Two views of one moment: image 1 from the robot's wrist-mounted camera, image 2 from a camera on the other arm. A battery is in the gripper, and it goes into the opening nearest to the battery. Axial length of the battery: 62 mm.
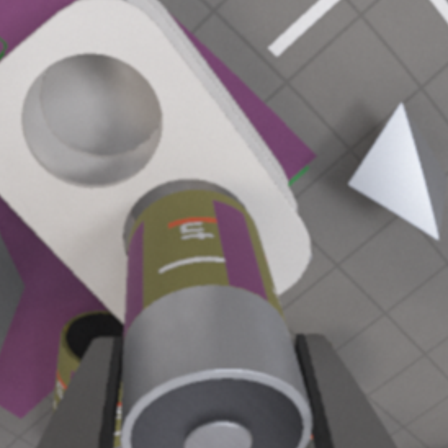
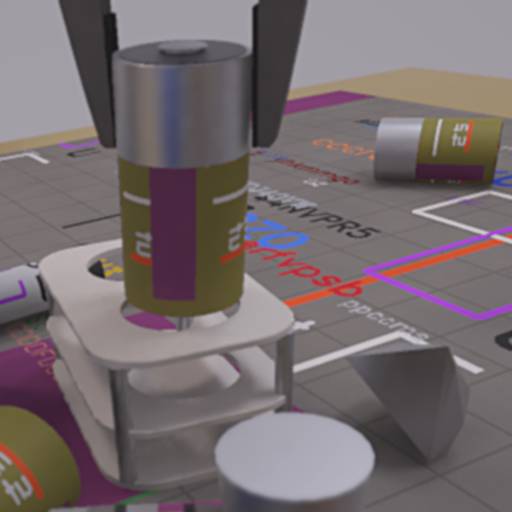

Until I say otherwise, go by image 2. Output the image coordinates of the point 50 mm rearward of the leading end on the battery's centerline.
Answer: [182, 100]

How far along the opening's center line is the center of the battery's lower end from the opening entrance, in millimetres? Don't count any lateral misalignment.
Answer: 4.3 mm

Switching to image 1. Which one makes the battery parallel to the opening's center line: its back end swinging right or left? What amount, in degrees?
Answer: left, 3°

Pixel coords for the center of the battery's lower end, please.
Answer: [194, 247]

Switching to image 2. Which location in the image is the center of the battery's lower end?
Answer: [183, 291]

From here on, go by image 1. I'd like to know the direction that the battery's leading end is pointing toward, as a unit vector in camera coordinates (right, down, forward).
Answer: [-0.06, -0.57, 0.82]

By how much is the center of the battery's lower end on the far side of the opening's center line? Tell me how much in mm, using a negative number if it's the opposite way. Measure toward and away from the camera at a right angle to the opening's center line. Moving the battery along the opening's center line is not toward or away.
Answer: 0.1

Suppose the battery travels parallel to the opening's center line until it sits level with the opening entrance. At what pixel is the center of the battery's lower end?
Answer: [193, 239]

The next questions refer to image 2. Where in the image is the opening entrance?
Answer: [180, 305]

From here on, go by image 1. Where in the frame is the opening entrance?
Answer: [188, 239]

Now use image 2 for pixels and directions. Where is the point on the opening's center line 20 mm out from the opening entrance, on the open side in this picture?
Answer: [176, 235]

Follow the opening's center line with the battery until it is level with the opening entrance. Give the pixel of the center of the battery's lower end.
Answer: [184, 305]

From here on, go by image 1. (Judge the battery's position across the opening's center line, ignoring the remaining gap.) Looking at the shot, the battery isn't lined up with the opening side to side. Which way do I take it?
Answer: Left

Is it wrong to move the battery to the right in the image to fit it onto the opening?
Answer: Yes

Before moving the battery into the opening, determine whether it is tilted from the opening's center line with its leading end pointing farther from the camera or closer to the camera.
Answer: closer

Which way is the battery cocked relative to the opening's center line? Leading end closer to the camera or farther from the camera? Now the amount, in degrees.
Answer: closer, 2°

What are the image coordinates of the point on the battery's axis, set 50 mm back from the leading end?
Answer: [212, 394]

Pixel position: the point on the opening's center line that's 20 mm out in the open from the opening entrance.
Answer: [189, 282]

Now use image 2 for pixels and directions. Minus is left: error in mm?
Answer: 1.2 mm

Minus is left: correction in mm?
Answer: -1.2 mm
